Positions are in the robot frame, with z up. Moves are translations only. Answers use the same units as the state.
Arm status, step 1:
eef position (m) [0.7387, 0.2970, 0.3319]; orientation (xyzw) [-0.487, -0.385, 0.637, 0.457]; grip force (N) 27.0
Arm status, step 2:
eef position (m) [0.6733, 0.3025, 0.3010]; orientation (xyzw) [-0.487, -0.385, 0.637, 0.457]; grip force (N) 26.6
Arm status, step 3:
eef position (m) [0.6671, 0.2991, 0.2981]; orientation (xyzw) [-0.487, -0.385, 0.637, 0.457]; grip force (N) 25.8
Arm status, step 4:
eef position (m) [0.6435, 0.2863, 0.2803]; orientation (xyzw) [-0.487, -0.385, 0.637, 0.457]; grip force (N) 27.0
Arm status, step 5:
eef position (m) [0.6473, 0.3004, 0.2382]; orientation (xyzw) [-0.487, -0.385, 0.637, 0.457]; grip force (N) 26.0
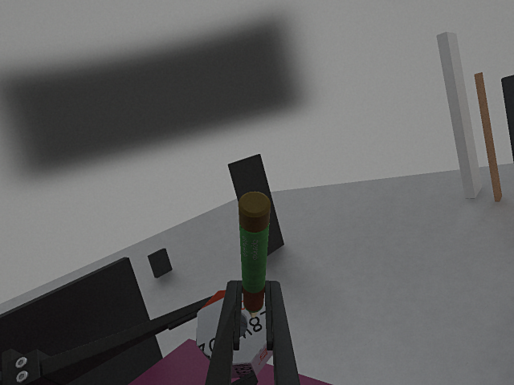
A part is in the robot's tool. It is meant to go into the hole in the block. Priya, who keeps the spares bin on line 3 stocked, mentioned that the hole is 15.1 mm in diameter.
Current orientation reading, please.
[-0.487, -0.385, 0.637, 0.457]

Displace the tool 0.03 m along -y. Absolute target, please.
[0.6473, 0.2704, 0.2382]
